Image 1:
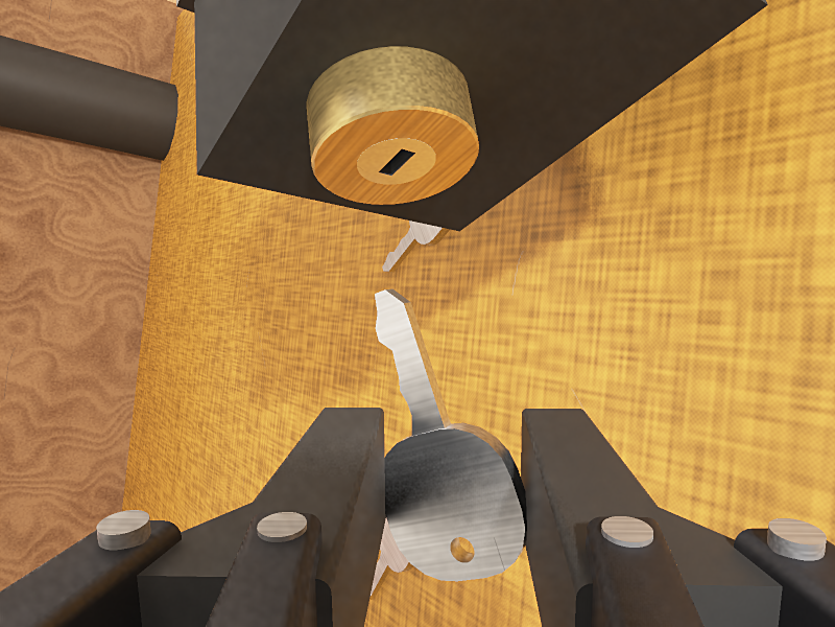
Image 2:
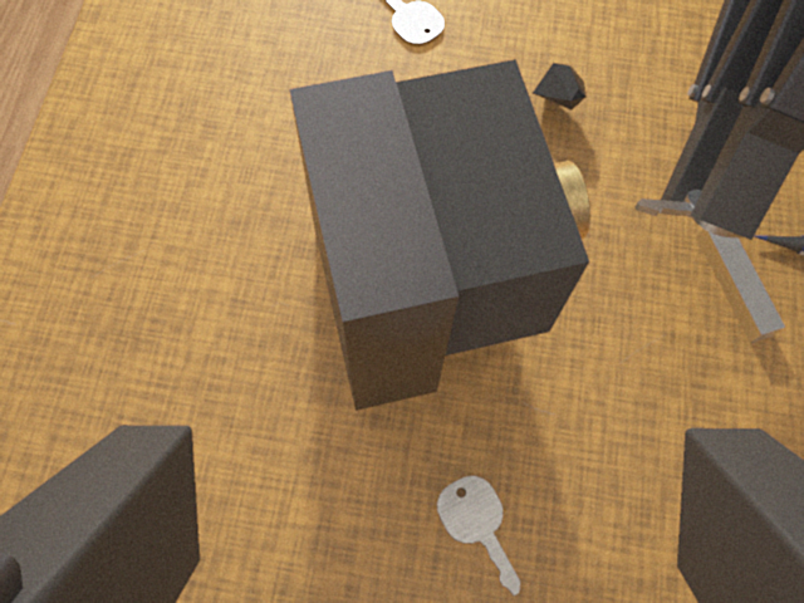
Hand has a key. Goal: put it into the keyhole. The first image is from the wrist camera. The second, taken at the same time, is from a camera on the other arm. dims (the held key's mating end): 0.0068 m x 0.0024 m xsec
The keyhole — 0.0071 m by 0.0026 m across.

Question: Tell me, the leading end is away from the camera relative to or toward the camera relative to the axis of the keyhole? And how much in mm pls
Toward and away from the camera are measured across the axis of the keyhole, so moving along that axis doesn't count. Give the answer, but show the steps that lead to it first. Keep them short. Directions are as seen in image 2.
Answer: Image 2: leading end at (637, 206), keyhole at (575, 200)
Image 1: leading end at (383, 291), keyhole at (396, 162)
Let g be the gap along the axis, d the offset away from image 2's camera, and s the offset downward in image 2
s ≈ 6.4 mm
In image 2 it looks 19.6 mm out along the axis: 0.94 g - 0.34 d = 19.6
In image 1 it looks -4.9 mm across the axis (right is positive): 0.98 d - 0.21 s = -4.9
Solving: g = 19.5 mm, d = -3.6 mm
Answer: Toward, 3.6 mm
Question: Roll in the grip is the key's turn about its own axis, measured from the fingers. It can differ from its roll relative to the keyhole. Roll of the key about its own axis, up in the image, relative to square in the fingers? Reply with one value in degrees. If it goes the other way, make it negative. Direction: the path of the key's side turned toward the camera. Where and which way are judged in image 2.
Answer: -25
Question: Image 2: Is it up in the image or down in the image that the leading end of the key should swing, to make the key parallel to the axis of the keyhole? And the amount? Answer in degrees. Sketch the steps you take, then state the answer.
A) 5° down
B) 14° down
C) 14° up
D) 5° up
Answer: Leading end at (637, 206)
20 mm back along its center line: (685, 210)
If it were straight, that would be at (692, 194)
The difference has a component of 14.4 px down in the image
At about 2.92 px/mm, that's 14.4 / 2.92 = 4.9 mm
Its tail end leans asin(4.9 / 20) = 14° that way, so its leading end points up in the image
Answer: B
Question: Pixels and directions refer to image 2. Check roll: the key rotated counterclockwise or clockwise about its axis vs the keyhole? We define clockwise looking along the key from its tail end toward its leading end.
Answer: Clockwise
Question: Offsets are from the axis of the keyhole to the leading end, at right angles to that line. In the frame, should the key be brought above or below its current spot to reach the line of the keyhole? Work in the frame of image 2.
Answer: Above
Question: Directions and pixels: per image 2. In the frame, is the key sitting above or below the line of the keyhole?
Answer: Below
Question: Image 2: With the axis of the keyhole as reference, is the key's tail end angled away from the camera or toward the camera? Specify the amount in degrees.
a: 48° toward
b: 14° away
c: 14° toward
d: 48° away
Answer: b
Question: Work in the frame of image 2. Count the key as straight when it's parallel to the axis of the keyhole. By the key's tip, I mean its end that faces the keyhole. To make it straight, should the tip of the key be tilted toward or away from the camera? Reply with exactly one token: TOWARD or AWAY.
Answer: AWAY
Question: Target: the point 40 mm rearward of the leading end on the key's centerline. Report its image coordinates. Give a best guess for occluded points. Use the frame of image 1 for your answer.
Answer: (463, 537)
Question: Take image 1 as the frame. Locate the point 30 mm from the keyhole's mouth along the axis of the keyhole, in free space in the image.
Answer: (422, 339)
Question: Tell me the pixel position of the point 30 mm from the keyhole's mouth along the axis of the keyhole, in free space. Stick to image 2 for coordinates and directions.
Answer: (658, 182)
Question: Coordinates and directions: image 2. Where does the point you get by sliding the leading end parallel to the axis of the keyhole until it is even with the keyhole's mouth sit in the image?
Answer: (582, 218)
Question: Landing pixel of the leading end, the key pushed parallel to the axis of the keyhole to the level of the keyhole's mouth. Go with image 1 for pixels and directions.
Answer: (370, 184)
